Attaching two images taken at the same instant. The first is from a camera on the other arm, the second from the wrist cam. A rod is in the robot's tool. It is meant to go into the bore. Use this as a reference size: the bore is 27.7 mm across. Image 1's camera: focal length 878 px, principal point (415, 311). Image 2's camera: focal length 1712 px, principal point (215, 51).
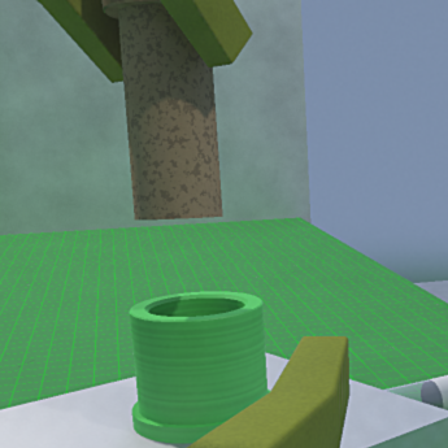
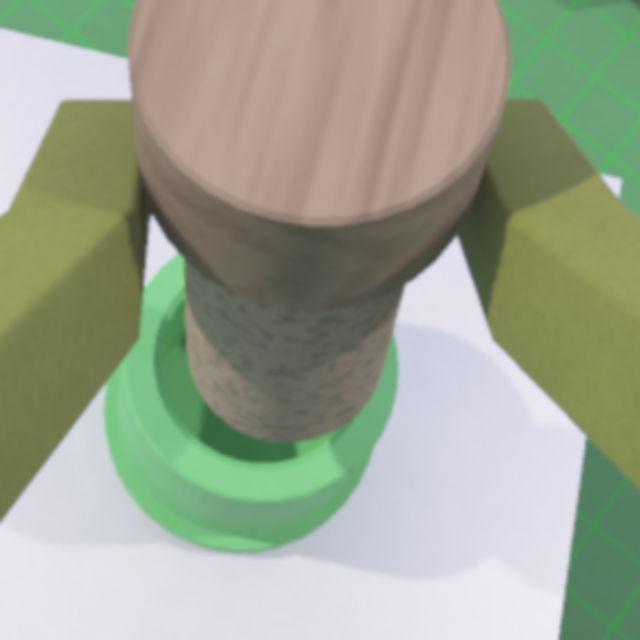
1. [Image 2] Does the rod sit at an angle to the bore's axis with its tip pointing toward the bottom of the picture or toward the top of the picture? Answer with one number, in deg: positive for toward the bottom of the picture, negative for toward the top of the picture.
4
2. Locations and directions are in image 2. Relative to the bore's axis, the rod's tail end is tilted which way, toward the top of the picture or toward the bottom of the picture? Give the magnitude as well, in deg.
4 degrees up
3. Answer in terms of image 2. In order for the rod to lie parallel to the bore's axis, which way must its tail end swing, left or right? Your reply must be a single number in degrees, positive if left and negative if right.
-4
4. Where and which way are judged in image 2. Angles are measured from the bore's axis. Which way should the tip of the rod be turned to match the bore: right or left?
Left
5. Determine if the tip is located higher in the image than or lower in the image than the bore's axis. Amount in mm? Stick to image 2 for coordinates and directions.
4.4 mm lower
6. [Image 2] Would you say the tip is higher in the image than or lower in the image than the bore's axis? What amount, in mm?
4.4 mm lower
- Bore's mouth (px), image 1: (197, 304)
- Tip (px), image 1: (179, 218)
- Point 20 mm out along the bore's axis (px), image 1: (191, 237)
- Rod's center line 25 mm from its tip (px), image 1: (172, 128)
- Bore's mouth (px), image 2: (261, 360)
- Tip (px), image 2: (285, 345)
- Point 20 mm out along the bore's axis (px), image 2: (277, 322)
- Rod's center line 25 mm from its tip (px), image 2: (294, 270)
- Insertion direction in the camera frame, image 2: [-0.08, 0.40, 0.91]
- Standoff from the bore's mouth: 26.0 mm
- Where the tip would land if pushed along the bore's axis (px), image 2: (264, 392)
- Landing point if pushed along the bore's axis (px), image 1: (186, 308)
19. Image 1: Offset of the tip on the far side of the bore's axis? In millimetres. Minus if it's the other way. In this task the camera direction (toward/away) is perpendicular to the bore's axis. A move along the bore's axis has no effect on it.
-3.2
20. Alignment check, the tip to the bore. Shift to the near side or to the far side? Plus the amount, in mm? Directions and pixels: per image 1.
3.2 mm to the far side
